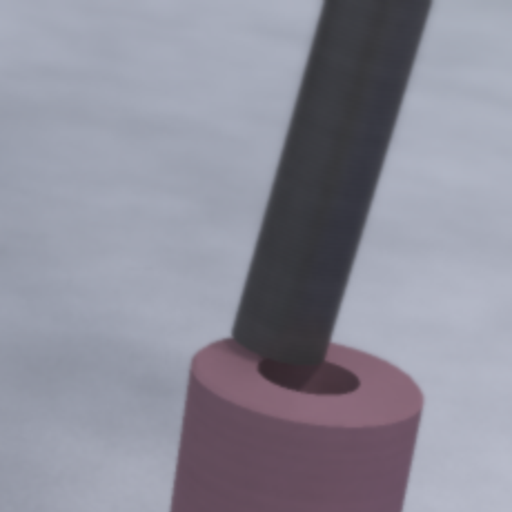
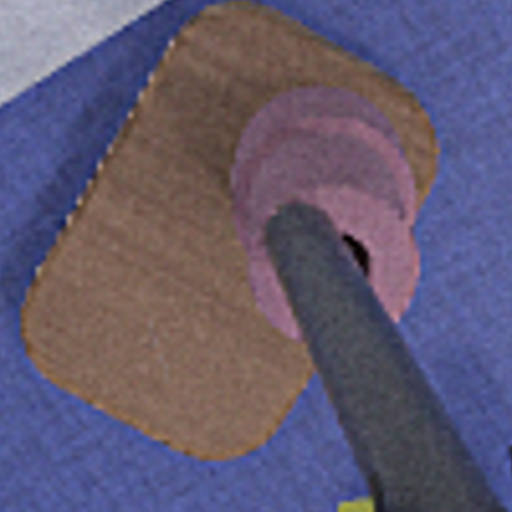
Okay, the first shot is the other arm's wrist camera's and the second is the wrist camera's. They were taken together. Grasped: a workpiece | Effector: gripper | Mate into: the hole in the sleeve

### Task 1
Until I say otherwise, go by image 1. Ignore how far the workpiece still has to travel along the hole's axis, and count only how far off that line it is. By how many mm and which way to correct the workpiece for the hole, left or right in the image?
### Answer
2.8 mm right
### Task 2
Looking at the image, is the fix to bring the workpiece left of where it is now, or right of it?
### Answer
The fix is to bring it right.
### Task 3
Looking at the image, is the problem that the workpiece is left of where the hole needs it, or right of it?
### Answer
It's left of it.
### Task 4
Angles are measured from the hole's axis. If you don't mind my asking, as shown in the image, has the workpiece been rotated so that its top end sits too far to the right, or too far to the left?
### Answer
Its top end sits 7° too far to the right.
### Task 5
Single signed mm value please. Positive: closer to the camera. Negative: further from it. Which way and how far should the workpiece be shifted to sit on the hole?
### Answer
4.3
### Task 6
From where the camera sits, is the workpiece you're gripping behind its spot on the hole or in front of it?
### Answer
Behind
